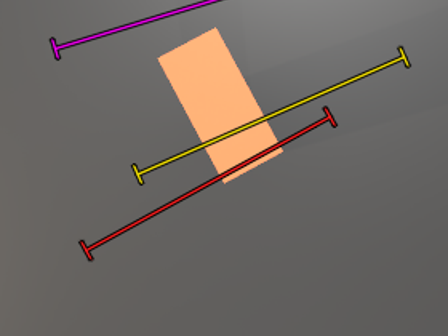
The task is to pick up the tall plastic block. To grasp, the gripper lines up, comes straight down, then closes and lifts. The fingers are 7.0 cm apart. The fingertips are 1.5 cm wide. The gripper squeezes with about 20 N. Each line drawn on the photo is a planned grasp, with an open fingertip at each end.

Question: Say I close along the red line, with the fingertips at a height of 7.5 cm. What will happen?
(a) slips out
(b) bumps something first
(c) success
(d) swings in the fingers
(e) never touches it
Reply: c
